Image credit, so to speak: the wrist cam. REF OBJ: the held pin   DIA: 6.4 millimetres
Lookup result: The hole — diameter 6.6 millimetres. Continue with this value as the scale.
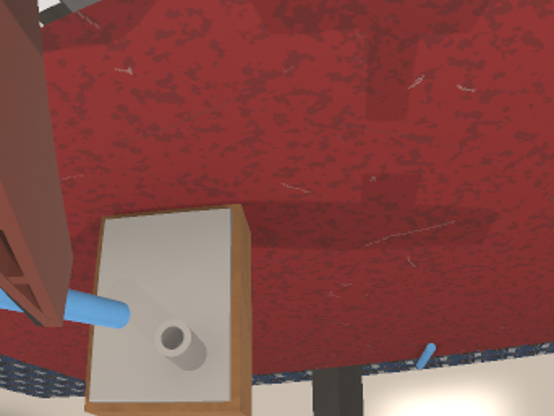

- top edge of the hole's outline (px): [173, 326]
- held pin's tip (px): [118, 315]
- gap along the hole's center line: 26.4 mm

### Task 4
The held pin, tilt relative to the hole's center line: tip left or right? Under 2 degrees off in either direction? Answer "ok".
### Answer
right
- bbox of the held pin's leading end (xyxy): [108, 301, 130, 328]
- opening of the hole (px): [172, 337]
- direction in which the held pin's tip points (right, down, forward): [0.32, 0.14, 0.94]

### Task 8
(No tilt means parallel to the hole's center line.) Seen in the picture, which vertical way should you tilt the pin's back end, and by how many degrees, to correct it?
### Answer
Up, 10°
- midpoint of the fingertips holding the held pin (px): [14, 292]

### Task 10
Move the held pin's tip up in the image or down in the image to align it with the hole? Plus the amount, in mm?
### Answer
up, 1.5 mm
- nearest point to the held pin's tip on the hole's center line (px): [140, 308]
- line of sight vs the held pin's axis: 35 degrees
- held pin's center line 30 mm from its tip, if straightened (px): [60, 266]
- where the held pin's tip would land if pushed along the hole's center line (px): [154, 343]
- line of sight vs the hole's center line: 23 degrees
